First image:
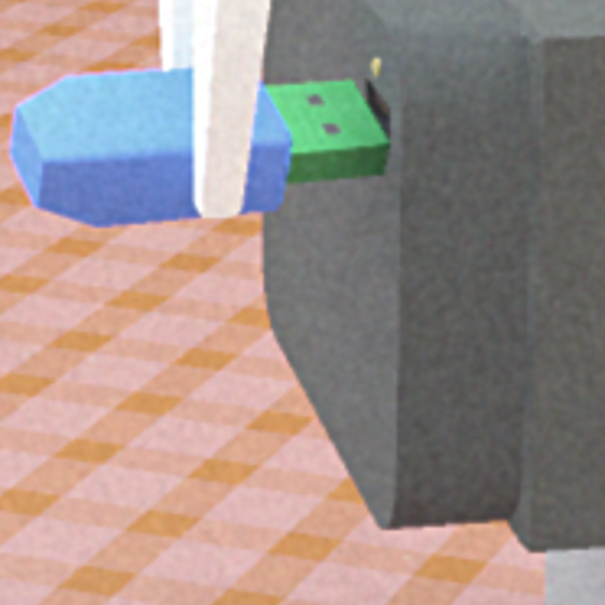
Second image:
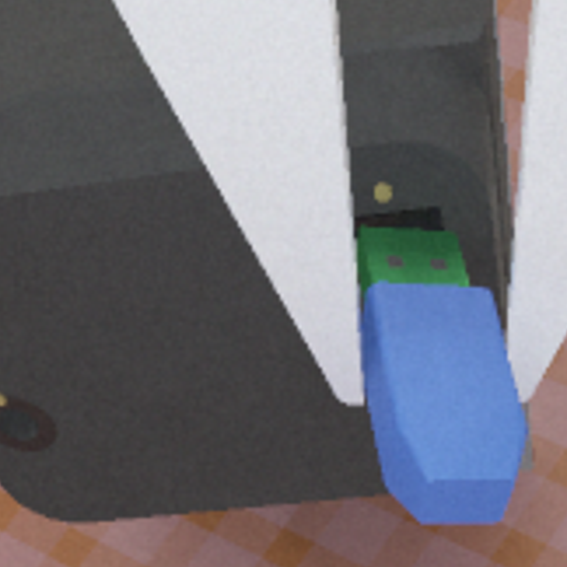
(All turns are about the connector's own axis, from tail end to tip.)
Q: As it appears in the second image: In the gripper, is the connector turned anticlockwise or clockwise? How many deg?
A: clockwise, 12°

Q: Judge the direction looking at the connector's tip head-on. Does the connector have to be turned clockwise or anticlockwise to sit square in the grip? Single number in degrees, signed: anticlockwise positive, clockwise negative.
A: -12
